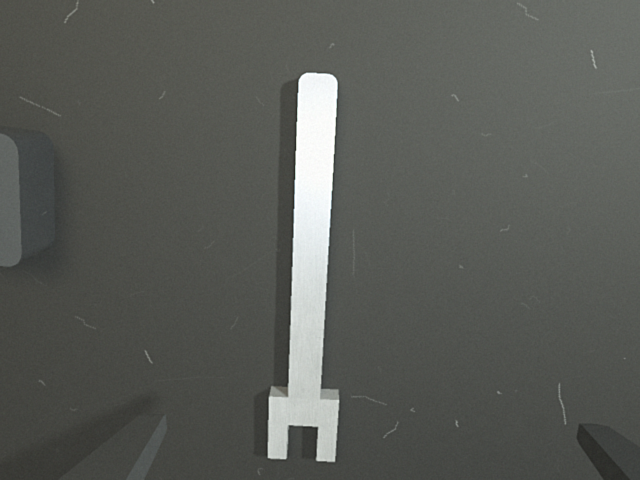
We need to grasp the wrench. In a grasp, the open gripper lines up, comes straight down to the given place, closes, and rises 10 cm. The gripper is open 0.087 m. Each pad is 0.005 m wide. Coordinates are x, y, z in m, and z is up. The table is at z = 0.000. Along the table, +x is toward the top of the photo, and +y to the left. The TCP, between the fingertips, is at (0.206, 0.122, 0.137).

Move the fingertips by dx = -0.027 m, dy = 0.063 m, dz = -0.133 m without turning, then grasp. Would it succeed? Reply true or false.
false

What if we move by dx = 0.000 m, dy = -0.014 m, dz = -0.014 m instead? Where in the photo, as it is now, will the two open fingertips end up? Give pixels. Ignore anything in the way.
(245, 385) and (608, 393)

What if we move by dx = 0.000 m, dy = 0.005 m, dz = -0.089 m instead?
(229, 278) and (451, 283)

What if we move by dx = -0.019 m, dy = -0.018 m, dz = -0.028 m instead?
(270, 416) and (583, 423)
